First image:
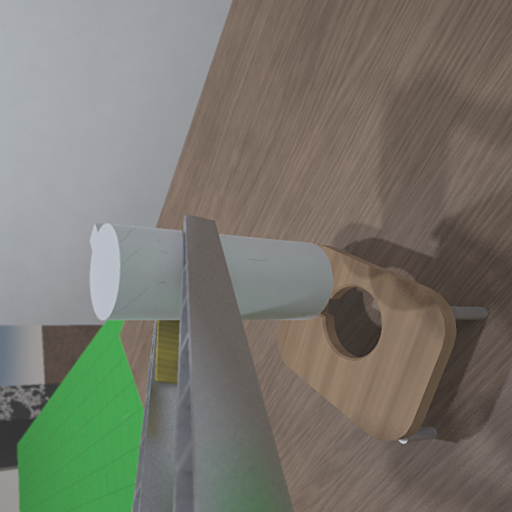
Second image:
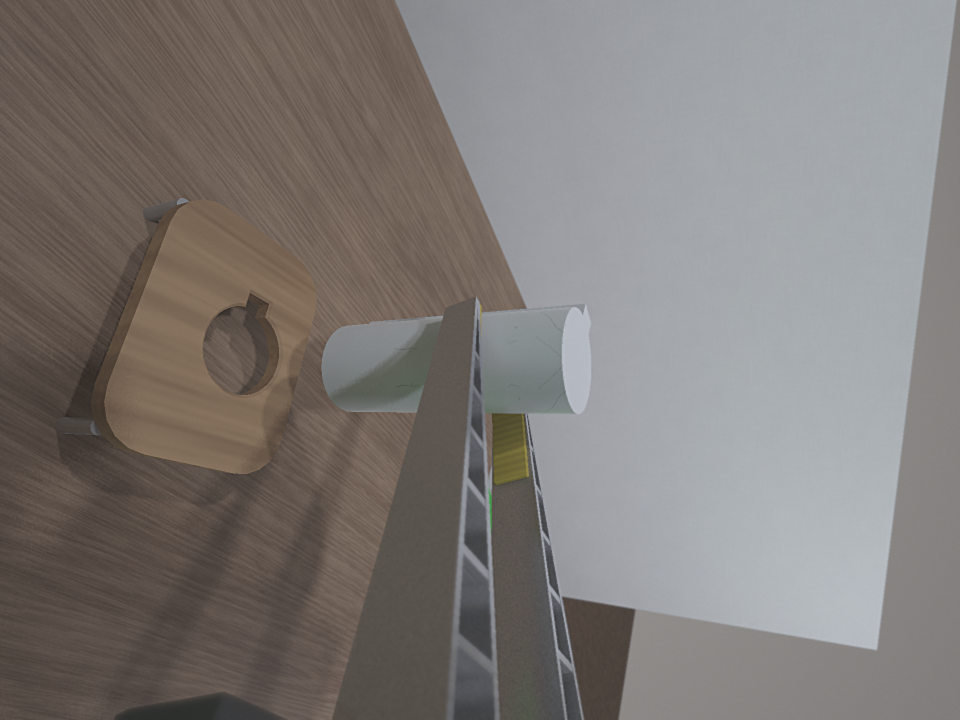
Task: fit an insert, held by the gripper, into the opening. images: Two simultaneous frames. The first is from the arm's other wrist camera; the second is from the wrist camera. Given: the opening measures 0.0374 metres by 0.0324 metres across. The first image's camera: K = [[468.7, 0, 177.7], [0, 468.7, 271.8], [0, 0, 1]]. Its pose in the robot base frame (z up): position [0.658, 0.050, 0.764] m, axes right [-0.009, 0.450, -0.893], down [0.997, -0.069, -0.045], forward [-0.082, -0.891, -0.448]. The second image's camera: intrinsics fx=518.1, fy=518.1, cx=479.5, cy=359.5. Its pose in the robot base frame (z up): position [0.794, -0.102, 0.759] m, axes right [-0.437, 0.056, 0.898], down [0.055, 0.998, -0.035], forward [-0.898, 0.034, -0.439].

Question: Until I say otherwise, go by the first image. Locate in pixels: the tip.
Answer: (303, 281)

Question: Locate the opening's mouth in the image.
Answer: (350, 321)

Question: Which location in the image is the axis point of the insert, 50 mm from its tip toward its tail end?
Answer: (194, 276)

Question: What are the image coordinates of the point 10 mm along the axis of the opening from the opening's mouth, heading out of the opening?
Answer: (333, 321)

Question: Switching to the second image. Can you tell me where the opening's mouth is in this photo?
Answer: (245, 350)

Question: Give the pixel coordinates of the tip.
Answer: (352, 368)

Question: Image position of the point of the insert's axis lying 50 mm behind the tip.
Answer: (475, 364)

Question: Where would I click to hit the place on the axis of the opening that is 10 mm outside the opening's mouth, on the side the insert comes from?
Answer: (265, 349)

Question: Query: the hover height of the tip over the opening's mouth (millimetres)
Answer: 34.3 mm

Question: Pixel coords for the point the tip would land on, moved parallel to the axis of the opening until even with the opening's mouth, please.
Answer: (283, 371)

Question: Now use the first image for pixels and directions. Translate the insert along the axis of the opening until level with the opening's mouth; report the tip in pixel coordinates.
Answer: (364, 284)

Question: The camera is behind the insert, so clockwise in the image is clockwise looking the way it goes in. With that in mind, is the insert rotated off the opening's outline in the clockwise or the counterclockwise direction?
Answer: It's rotated off in the clockwise direction.

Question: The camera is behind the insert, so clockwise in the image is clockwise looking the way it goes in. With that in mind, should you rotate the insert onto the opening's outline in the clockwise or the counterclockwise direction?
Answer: Rotate it in the counterclockwise direction.

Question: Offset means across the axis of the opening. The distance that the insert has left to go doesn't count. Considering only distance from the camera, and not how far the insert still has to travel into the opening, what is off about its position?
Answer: It is too close to the camera

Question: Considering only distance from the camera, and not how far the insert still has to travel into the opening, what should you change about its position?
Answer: Move it farther from the camera

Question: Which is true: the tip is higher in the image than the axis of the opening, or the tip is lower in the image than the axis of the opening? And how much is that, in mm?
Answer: Higher, 16.8 mm

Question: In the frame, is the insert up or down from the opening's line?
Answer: It's up from the line in the frame.

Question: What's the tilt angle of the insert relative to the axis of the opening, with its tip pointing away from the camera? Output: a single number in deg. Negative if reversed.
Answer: 0
